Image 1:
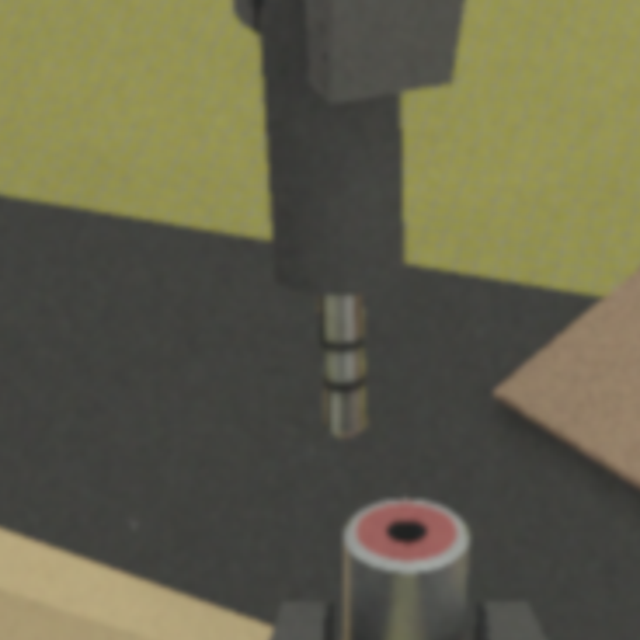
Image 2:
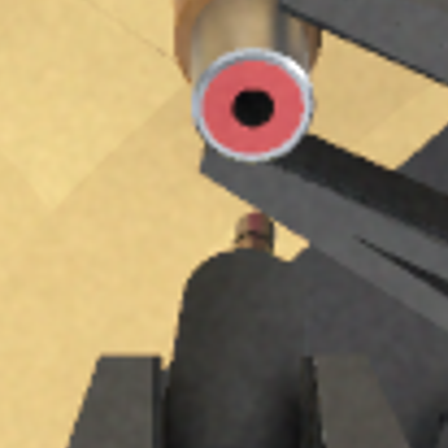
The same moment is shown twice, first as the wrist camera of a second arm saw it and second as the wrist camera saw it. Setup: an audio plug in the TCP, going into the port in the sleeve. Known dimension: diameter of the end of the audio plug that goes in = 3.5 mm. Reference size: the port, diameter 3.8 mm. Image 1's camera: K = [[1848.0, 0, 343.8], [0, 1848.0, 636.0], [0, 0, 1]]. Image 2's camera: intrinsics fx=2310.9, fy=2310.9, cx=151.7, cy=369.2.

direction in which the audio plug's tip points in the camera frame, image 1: [0.04, 0.84, 0.54]
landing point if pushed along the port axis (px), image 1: x=345, y=546
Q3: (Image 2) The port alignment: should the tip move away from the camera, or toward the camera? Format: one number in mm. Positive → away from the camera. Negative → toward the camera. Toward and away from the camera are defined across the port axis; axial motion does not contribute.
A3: -5.8
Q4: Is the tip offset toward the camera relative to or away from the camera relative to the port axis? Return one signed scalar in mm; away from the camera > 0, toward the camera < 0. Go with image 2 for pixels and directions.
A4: +5.8
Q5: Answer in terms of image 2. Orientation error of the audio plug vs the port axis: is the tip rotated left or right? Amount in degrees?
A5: right, 5°
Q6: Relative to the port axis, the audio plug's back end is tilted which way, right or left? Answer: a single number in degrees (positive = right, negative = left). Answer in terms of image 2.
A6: -5
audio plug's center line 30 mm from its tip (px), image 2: x=233, y=409
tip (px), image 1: x=345, y=430
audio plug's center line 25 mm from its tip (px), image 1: x=333, y=134
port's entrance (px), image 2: x=252, y=107
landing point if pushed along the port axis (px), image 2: x=251, y=167
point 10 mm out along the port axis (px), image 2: x=256, y=156
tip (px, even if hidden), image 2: x=255, y=227
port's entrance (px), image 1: x=406, y=531
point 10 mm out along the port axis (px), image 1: x=409, y=434
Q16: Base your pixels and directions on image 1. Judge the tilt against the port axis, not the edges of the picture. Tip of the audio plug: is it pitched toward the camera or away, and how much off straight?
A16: Toward, 5°
